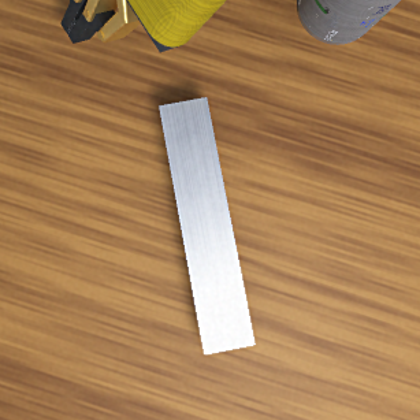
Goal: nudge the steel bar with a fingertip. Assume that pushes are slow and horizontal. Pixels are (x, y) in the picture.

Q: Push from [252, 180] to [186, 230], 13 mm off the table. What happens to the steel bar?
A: It slides, and turns counterclockwise by about 20° (seen from above).
